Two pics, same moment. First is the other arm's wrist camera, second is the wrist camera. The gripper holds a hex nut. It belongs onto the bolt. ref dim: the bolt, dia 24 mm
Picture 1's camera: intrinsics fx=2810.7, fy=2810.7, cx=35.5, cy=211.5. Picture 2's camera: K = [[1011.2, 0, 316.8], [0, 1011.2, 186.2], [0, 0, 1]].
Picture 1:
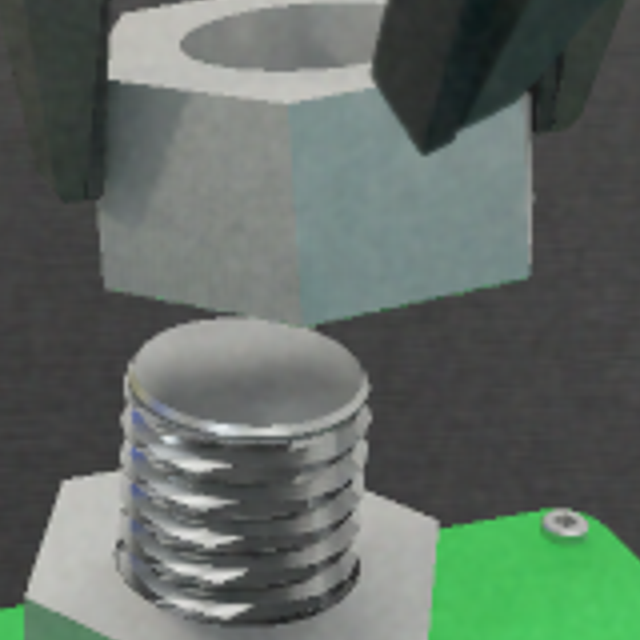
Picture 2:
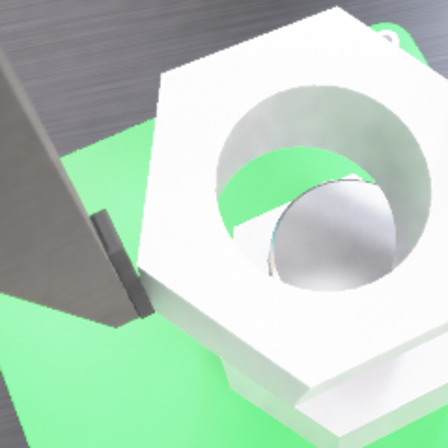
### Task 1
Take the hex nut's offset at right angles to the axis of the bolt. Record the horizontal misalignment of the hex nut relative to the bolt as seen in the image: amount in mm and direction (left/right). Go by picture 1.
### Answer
6.3 mm right
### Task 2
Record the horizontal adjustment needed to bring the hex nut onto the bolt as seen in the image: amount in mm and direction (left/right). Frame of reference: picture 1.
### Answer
6.3 mm left
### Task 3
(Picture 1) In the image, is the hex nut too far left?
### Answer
No
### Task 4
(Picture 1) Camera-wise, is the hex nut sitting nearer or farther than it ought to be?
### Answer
farther
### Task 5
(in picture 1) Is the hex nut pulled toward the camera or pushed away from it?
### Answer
pushed
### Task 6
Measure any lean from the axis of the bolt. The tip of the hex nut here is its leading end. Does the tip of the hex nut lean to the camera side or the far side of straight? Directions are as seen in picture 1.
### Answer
It leans to the camera side, by 7°.
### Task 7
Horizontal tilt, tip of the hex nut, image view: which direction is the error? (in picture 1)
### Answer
Right
